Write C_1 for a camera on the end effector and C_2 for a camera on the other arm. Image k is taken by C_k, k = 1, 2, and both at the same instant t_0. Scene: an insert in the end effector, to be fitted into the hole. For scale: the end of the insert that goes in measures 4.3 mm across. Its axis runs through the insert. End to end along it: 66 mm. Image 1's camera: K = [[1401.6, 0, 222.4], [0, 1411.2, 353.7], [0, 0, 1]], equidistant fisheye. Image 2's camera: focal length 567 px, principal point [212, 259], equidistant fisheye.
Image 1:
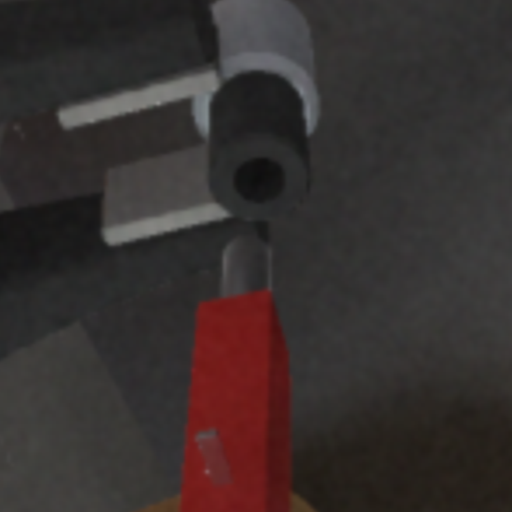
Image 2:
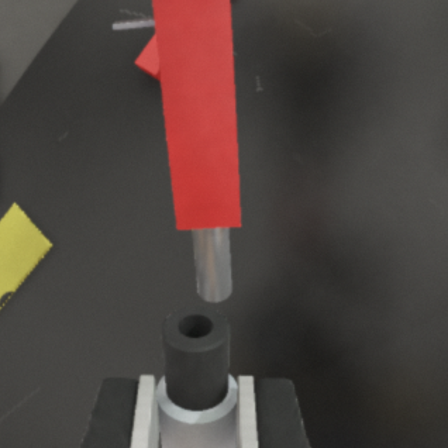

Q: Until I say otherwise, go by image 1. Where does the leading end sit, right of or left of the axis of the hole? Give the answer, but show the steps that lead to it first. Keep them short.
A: Leading end at [247, 255], hole at [259, 180]
Gap along the axis ≈ 7.5 mm
Pushed straight in, it lands at [246, 208]
Its miss has a component of 14.5 px left
Scale that way ≈ 10.82 px/mm
Offset = 14.5 / 10.82 = 1.3 mm
So: left
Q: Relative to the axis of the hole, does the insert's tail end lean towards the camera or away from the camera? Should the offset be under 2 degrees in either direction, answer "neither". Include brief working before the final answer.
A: If it were straight, the insert would be seen about 35° from end-on
It's seen about 32° from end-on
Its tail end leans 35 - 32 = 3° towards the camera, so its leading end points away from the camera
So: towards
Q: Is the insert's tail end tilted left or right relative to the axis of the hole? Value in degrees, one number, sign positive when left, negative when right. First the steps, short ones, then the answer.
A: Leading end at [247, 255]
30 mm back along its center line: [238, 480]
If it were straight, that would be at [254, 496]
The difference has a component of 15.9 px left
At about 13.92 px/mm, that's 15.9 / 13.92 = 1.1 mm
Its tail end leans asin(1.1 / 30) = 2° that way, so its leading end points right
So: 2
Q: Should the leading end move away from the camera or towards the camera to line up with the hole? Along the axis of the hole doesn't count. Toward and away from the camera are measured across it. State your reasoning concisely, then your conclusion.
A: Image 1: leading end at [247, 255], hole at [259, 180]
Image 2: leading end at [215, 291], hole at [195, 326]
Let g be the gap along the axis, d the offset away from image 1's camera, and s the offset to the right in image 1
s ≈ -1.3 mm
In image 1 it looks 6.6 mm out along the axis: 0.53 g + 0.85 d + 0.01 s = 6.6
In image 2 it looks 4.3 mm out along the axis: 0.75 g - 0.17 d + 0.64 s = 4.3
Solving: g = 7.5 mm, d = 3.1 mm
So: towards
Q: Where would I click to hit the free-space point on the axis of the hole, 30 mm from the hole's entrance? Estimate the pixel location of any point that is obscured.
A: [269, 395]
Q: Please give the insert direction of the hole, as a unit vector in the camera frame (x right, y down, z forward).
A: [0.00, -0.63, 0.78]
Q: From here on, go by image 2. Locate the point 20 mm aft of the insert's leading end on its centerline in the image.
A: [203, 147]
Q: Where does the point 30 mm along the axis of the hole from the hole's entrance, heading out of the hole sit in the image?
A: [191, 117]
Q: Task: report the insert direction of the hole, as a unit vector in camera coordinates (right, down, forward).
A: [0.00, 0.82, 0.57]
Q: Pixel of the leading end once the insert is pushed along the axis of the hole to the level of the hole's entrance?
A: [214, 335]
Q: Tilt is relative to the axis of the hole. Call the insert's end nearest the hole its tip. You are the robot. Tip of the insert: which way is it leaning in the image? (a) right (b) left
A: a
